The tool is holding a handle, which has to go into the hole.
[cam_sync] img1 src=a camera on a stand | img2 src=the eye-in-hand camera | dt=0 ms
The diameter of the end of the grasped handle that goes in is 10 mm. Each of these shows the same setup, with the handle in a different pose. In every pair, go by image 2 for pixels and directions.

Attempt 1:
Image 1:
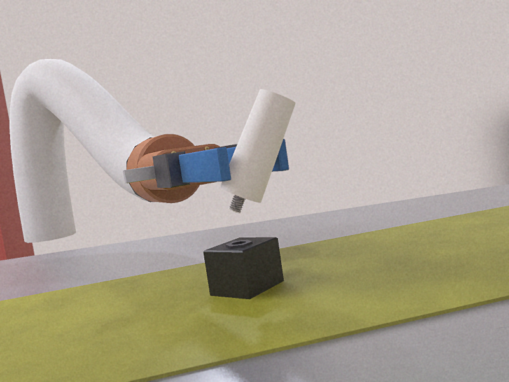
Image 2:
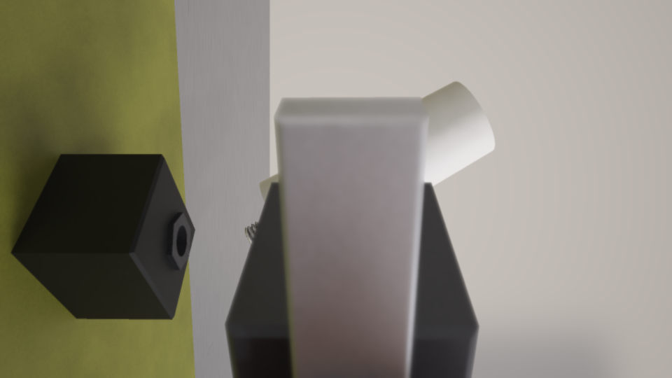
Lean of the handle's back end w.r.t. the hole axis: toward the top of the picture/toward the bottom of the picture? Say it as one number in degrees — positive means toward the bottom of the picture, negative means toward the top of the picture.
-29

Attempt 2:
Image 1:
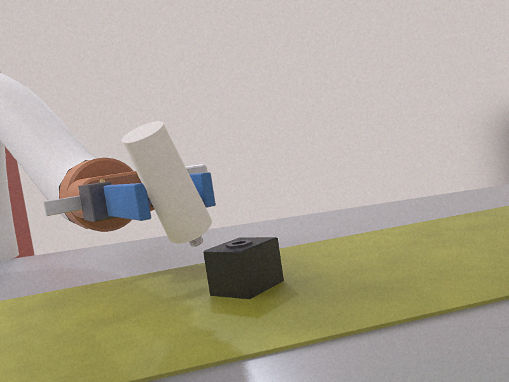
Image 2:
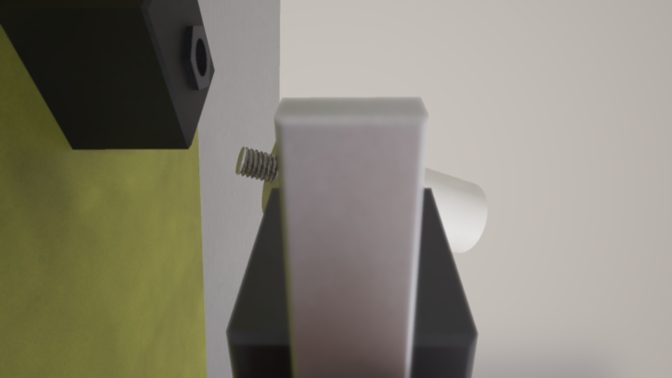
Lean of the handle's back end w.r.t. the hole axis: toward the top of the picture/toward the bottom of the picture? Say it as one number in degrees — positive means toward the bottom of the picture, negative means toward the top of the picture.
17

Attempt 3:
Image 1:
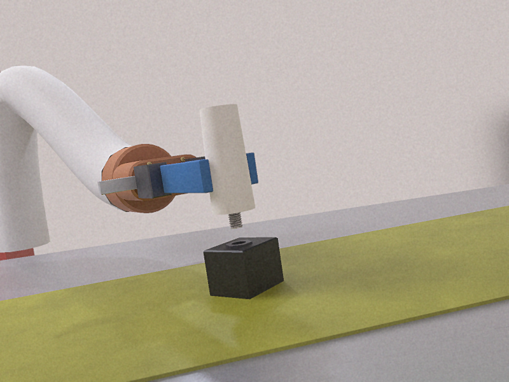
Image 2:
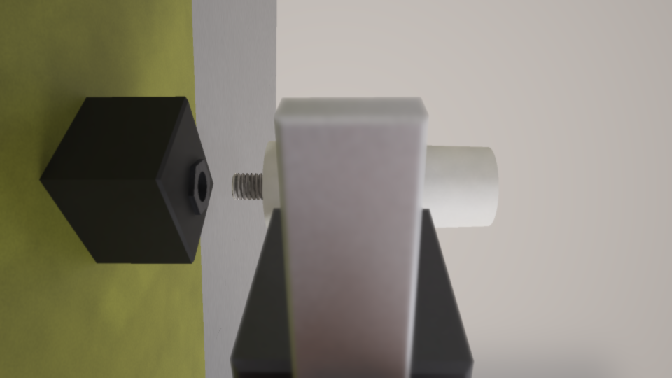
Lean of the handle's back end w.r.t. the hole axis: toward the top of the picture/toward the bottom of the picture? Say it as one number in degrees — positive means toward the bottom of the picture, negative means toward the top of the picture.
0

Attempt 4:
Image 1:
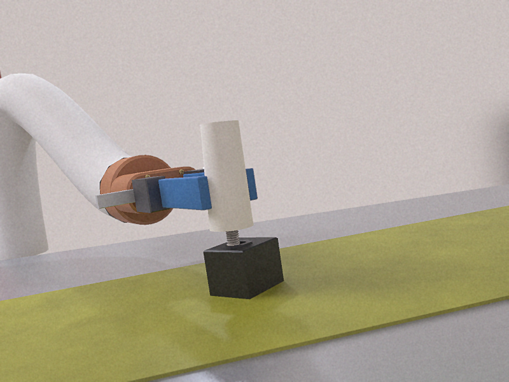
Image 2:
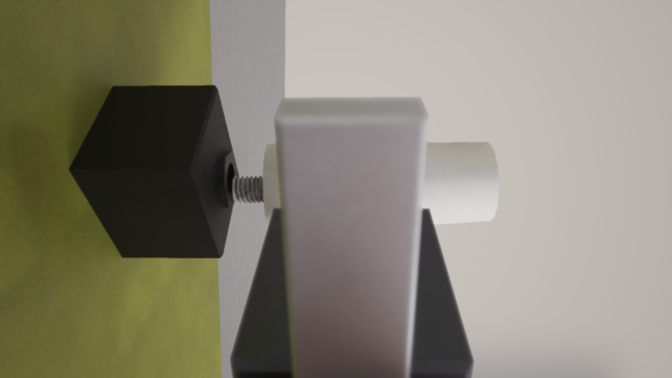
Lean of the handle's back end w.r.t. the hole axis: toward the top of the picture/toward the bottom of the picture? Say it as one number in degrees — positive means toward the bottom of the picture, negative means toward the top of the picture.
-2

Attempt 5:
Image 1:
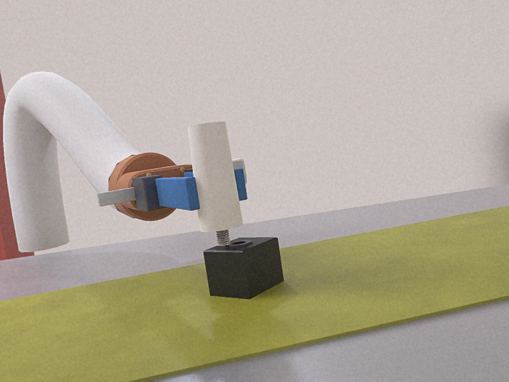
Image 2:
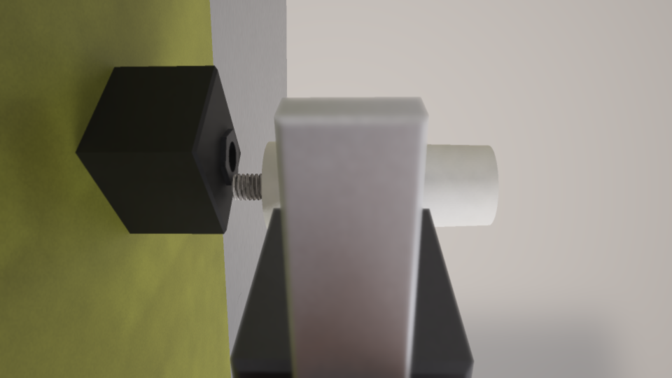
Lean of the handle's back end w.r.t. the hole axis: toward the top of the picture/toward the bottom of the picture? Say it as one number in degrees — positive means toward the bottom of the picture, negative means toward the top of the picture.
0
